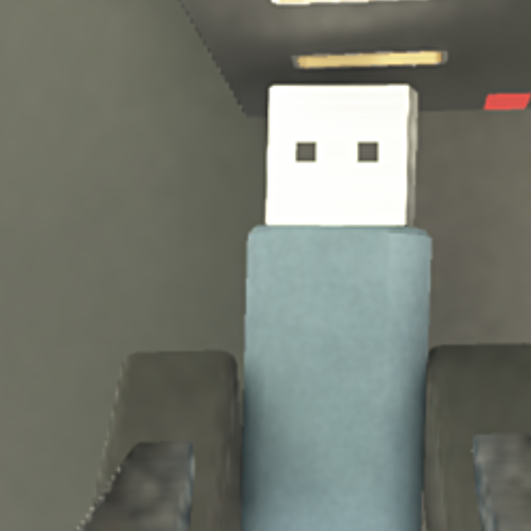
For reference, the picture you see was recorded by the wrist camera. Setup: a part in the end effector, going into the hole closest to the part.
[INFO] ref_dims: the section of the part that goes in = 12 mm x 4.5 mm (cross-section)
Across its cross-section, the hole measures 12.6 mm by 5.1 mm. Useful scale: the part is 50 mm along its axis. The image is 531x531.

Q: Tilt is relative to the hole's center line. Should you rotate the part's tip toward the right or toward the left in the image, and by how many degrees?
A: Toward the left, 3°
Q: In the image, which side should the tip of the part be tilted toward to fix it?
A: Left
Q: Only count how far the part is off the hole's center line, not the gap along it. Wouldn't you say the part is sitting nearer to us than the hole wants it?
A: Yes
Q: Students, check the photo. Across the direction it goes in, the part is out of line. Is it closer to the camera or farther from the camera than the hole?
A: Closer
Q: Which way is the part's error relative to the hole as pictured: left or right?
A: Left
